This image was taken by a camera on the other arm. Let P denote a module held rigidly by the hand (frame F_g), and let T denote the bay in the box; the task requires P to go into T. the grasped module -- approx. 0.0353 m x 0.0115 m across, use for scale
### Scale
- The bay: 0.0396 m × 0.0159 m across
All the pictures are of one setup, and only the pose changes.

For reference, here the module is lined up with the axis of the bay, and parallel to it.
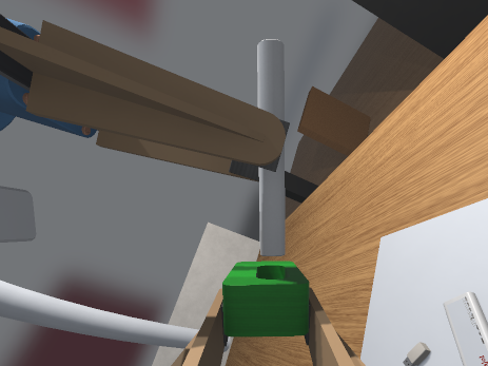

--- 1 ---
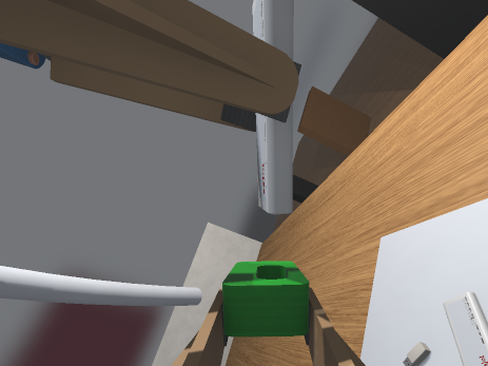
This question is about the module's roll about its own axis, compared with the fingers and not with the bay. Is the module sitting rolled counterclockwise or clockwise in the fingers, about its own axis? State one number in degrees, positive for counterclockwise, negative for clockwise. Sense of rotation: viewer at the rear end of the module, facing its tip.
0.0
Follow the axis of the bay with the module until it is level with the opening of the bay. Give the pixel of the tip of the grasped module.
(274, 270)
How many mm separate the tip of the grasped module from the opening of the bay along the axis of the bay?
32 mm

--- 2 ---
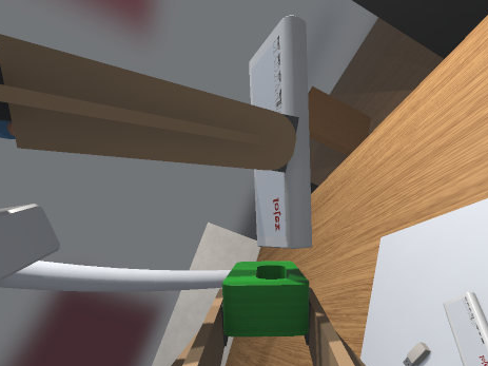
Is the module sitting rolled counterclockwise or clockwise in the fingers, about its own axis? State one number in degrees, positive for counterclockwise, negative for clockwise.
29.4
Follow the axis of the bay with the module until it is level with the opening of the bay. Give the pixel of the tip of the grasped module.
(282, 274)
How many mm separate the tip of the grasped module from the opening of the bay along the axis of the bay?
13 mm

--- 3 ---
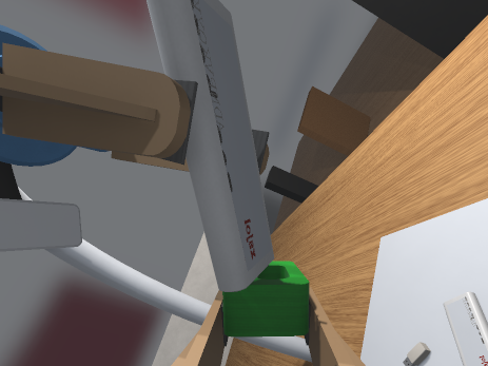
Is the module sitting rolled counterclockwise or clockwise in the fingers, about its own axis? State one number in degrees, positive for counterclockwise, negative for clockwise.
5.2
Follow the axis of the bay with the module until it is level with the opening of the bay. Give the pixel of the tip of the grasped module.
(250, 285)
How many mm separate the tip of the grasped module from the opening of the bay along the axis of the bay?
5 mm
